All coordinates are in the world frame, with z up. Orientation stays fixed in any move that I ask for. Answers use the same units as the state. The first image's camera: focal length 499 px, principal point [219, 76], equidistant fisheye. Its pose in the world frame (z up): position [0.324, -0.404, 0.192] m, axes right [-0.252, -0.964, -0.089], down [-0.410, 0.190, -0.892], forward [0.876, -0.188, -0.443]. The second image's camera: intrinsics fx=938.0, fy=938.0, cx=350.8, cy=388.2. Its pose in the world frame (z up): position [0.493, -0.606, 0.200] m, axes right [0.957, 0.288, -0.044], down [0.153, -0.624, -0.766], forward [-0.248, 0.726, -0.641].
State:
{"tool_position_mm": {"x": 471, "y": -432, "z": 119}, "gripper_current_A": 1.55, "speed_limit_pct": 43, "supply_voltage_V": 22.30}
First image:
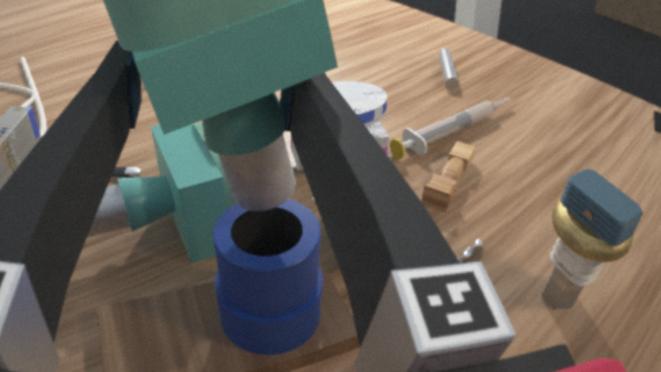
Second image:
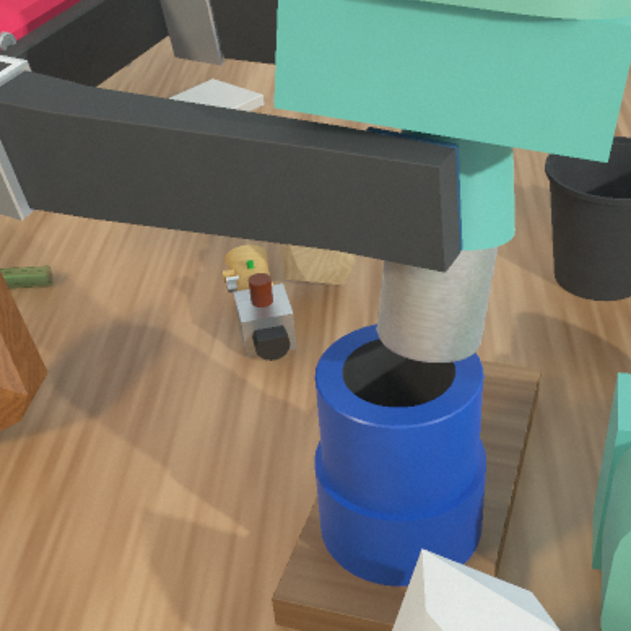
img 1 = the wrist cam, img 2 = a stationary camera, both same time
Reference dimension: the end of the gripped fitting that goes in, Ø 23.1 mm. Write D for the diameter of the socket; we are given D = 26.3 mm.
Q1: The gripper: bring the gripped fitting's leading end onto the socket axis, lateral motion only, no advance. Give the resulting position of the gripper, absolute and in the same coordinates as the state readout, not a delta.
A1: {"x": 464, "y": -430, "z": 119}

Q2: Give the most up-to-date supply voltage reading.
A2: 22.30 V
